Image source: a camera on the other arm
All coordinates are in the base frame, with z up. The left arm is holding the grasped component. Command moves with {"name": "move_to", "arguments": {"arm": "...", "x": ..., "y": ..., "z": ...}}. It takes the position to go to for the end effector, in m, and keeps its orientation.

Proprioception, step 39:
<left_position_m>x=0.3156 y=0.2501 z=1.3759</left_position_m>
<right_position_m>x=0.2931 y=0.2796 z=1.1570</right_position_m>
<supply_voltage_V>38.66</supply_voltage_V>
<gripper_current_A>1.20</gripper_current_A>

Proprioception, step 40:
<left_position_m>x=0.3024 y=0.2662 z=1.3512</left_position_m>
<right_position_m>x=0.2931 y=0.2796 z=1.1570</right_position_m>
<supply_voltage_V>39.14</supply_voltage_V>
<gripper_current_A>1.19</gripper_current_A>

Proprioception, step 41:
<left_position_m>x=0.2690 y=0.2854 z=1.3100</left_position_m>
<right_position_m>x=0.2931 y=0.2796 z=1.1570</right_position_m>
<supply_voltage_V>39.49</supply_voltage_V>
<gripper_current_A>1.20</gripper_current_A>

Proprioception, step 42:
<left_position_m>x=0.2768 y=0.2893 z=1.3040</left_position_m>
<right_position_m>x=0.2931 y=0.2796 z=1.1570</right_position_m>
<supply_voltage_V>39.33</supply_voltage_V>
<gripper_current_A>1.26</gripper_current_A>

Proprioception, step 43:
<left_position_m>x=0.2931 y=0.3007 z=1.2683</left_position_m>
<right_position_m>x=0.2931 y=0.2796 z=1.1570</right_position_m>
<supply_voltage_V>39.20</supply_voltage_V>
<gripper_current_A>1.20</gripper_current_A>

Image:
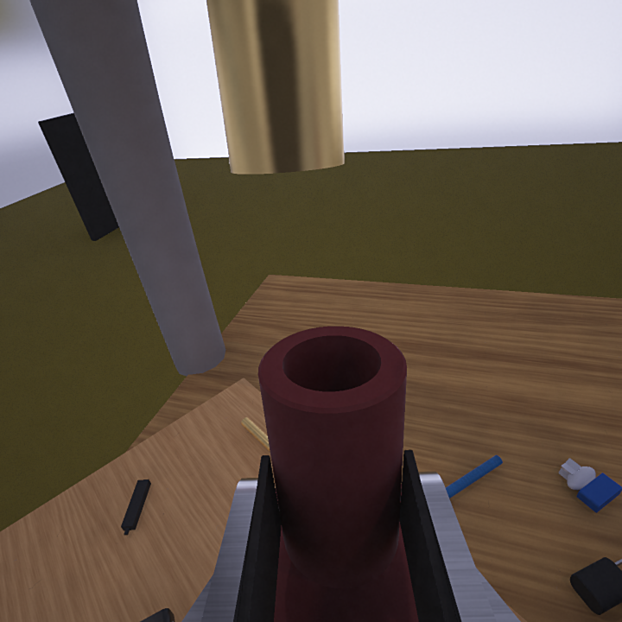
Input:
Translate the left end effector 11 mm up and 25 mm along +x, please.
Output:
{"name": "move_to", "arguments": {"arm": "left", "x": 0.3181, "y": 0.3007, "z": 1.2793}}
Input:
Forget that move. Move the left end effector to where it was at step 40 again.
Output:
{"name": "move_to", "arguments": {"arm": "left", "x": 0.3024, "y": 0.2662, "z": 1.3512}}
